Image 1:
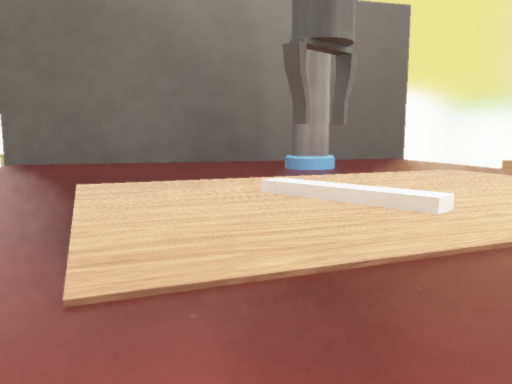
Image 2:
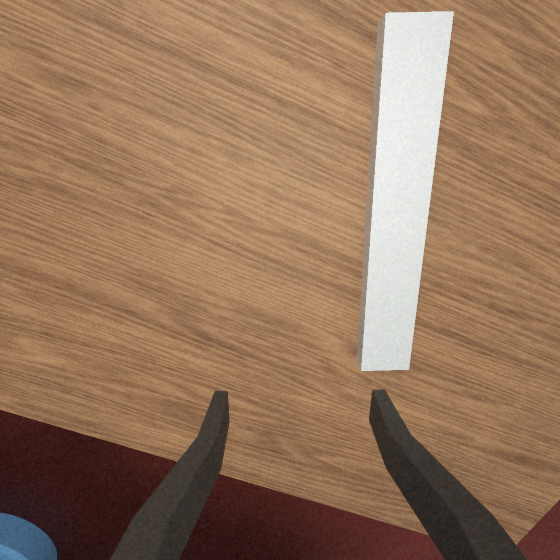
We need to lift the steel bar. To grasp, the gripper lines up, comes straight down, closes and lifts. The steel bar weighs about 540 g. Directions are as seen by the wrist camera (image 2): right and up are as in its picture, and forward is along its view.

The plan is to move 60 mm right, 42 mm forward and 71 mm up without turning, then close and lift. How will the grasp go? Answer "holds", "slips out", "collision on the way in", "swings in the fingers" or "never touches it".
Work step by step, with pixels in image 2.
Open fingertips: [346, 252] and [457, 251]
Their height above the table: 7 mm
Way in: clear.
The fingers overlap it by 6 mm from their tips.
Width at the pads: 30 mm
Once gripped, the pads press on it head-on.
Weight: about 540 g
Center of mass: [395, 220], 18 mm horizontally from the middle of where it's gripped
The pads can hold that.
Answer: holds

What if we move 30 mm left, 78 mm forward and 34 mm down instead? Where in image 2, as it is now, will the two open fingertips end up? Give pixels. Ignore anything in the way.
[201, 415] and [294, 414]

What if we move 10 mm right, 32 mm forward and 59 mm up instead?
[255, 272] and [372, 272]

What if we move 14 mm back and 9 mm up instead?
[223, 397] and [379, 396]

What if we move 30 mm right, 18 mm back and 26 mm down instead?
[301, 492] and [461, 490]
